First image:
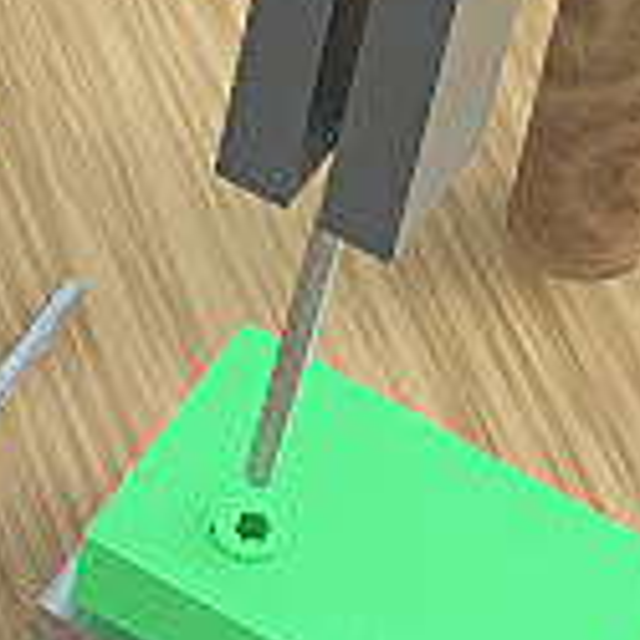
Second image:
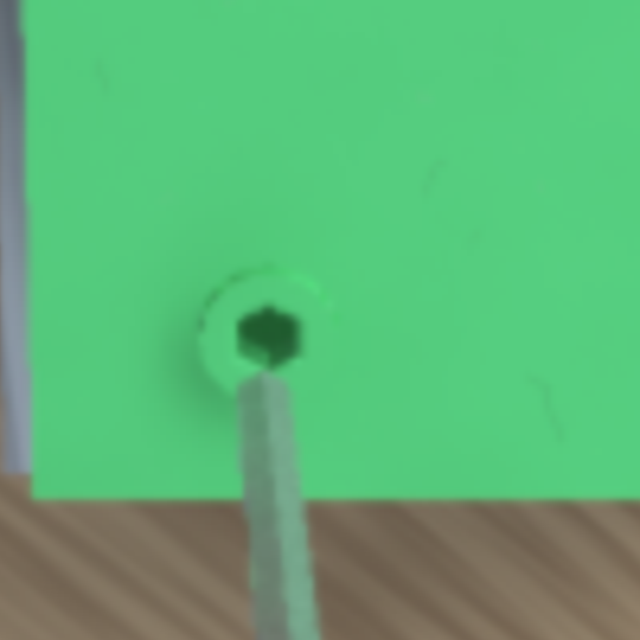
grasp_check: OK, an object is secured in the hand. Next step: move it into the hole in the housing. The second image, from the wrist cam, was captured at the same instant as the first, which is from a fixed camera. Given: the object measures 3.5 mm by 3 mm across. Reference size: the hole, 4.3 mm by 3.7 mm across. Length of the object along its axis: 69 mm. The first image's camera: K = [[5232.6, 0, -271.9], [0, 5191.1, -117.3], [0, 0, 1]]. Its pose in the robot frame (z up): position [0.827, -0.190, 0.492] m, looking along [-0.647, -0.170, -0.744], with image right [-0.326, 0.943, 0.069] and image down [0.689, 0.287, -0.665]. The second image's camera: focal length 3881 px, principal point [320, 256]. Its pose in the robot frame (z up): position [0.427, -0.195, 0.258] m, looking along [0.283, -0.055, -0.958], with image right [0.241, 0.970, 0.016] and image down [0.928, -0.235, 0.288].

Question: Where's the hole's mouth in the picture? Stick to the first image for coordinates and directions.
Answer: [251, 525]
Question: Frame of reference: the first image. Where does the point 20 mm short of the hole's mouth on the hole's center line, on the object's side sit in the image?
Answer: [279, 415]
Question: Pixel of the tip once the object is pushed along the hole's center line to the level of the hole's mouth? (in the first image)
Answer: [246, 526]
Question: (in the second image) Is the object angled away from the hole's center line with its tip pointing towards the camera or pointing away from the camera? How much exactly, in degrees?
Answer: Towards, 3°
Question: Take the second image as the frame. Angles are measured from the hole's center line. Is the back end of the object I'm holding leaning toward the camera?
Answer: No.
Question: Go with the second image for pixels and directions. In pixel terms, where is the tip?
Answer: [262, 396]
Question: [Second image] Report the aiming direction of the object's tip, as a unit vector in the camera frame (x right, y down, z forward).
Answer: [-0.05, -0.34, 0.94]
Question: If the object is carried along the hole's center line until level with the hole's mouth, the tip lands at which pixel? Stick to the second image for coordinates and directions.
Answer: [262, 347]
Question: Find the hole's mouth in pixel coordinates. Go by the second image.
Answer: [268, 339]
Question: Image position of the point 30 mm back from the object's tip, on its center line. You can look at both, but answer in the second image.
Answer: [284, 618]
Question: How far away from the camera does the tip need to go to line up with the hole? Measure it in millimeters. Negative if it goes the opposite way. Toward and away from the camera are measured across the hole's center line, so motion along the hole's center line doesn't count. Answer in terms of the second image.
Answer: -0.5
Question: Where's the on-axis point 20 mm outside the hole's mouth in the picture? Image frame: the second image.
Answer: [269, 451]
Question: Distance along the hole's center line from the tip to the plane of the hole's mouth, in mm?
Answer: 9.1 mm
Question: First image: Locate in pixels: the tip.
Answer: [258, 477]
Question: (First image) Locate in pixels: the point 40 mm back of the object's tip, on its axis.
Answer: [319, 266]
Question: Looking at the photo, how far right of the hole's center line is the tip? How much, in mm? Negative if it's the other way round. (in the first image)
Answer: -0.5
